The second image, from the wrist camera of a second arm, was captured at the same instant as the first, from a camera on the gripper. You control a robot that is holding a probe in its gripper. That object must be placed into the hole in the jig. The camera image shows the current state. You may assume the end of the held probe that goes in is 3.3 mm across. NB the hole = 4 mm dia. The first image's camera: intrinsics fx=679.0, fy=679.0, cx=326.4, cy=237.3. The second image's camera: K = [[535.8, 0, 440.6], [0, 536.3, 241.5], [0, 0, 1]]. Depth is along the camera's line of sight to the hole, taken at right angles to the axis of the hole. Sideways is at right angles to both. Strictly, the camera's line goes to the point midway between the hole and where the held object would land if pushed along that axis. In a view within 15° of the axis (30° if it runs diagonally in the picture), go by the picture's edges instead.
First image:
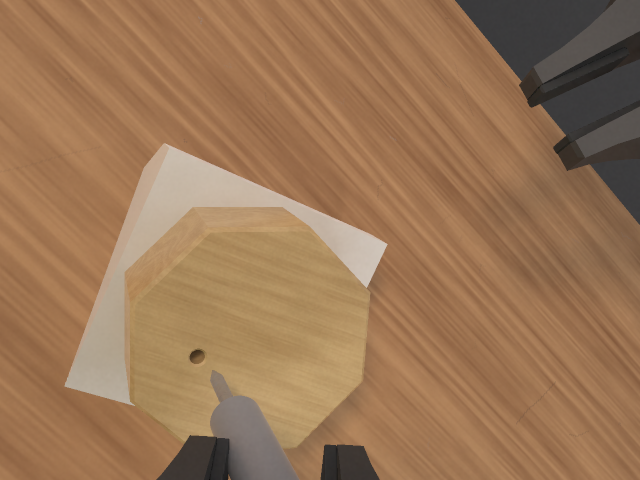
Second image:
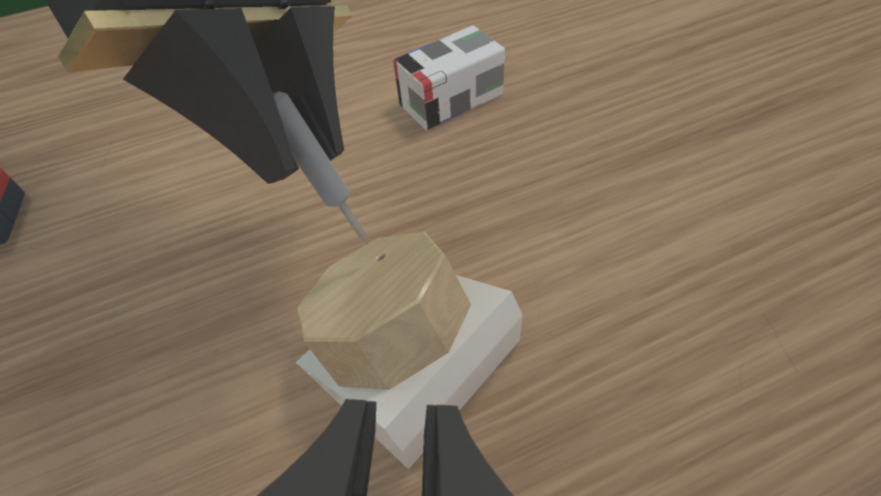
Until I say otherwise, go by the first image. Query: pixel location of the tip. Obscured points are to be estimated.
(212, 370)

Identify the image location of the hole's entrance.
(197, 357)

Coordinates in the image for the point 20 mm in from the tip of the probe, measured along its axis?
(231, 409)

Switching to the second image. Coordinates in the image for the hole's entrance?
(380, 257)

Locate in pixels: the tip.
(368, 244)

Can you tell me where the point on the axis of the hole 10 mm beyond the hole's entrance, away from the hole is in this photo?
(369, 239)

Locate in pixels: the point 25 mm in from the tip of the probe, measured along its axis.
(336, 197)

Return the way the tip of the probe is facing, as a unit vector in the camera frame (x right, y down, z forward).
[0.43, 0.75, 0.50]

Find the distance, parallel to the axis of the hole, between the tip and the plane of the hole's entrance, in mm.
9.5 mm

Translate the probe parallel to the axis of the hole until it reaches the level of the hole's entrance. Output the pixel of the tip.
(378, 261)

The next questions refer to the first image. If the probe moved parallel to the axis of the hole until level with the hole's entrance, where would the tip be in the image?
(206, 355)

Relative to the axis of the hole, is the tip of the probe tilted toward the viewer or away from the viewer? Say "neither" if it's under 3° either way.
neither

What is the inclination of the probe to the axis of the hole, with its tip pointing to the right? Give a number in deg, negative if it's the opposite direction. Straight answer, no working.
-1

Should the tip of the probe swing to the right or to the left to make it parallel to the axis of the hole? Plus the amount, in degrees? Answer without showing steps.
right, 1°

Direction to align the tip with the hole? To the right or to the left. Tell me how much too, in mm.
left, 2.3 mm

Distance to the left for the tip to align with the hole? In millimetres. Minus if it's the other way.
+2.3

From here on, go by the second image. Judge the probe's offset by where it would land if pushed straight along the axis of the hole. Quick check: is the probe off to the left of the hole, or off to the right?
It's off to the left.

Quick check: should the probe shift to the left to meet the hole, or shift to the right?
It should shift to the right.
